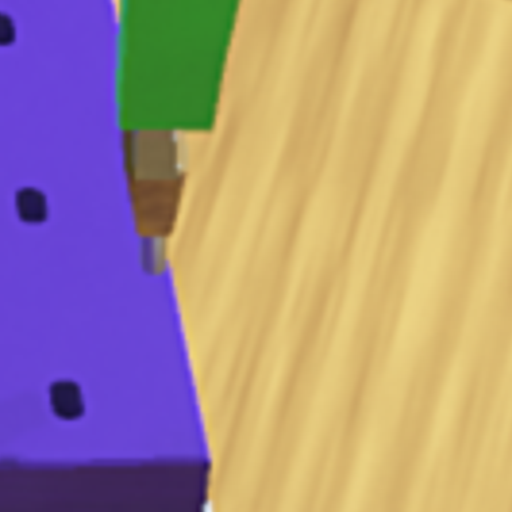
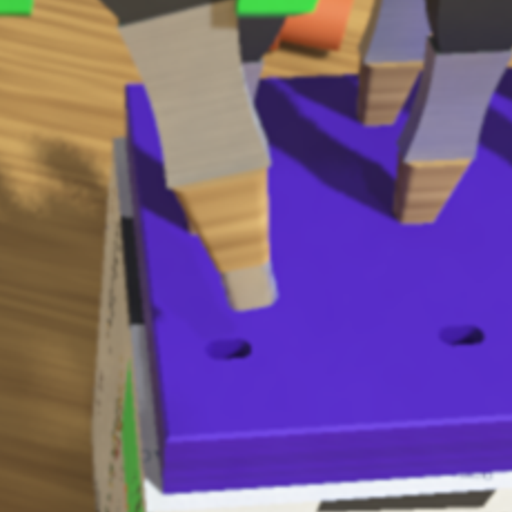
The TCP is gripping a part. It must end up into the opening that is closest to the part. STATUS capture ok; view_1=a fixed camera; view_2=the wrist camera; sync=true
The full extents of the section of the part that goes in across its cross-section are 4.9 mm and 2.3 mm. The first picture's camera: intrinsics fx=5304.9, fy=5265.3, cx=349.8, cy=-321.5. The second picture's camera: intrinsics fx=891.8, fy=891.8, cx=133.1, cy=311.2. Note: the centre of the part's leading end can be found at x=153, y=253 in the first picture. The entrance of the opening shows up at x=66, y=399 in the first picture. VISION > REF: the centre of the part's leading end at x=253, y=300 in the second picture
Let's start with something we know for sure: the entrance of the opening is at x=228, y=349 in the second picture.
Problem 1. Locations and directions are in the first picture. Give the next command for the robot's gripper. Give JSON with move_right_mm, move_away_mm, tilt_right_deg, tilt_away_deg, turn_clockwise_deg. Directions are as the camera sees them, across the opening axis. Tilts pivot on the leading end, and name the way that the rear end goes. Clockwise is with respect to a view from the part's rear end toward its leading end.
{"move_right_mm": -6.3, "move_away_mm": -1.4, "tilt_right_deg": 3, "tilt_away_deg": 16, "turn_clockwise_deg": -4}
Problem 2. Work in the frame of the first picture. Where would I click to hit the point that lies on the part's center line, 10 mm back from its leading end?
x=154, y=185
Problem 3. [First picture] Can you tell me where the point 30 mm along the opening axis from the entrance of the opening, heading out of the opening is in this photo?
x=92, y=128
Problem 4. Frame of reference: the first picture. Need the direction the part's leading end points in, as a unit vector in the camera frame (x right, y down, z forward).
[-0.03, 0.67, 0.74]
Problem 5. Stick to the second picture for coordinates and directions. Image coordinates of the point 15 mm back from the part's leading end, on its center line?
x=221, y=180
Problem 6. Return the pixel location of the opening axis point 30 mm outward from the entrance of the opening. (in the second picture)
x=255, y=146
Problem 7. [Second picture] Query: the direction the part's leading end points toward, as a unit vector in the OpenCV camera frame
[0.27, 0.68, 0.68]
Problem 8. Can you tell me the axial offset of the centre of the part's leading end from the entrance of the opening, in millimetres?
16.1 mm
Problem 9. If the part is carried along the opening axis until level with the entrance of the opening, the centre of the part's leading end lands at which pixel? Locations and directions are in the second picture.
x=238, y=394
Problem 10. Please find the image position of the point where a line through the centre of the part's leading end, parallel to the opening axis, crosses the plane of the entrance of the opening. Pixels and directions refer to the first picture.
x=138, y=396
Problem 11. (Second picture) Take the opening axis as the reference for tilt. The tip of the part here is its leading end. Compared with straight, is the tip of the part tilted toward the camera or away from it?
The tip is tilted 2.3° toward the camera.
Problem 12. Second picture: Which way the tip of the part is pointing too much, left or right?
It points too much to the right.
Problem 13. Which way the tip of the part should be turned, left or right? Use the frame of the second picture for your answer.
It should be turned to the left.
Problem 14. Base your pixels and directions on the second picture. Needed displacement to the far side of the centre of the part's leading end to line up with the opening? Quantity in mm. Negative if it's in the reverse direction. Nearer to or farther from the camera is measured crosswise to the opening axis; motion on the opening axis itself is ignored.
+6.2
